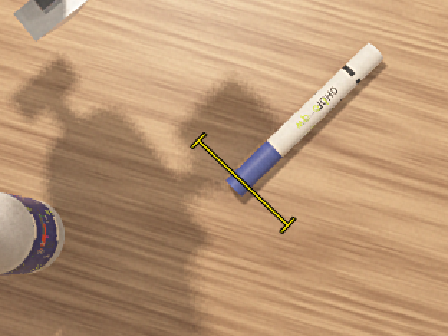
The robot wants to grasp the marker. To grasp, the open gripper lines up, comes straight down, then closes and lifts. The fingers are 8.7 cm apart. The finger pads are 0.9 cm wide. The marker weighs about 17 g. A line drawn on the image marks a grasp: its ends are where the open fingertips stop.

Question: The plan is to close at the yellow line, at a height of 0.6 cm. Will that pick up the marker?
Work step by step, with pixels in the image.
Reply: Open fingertips: (198, 140) and (287, 225)
Way in: clear.
The fingers overlap it by 1.0 cm from their tips.
Width at the pads: 1.5 cm
Once gripped, the pads press on it head-on.
Weight: about 17 g
Center of mass: (304, 119), 6.2 cm horizontally from the middle of where it's gripped
The pads can hold that.
Answer: Yes
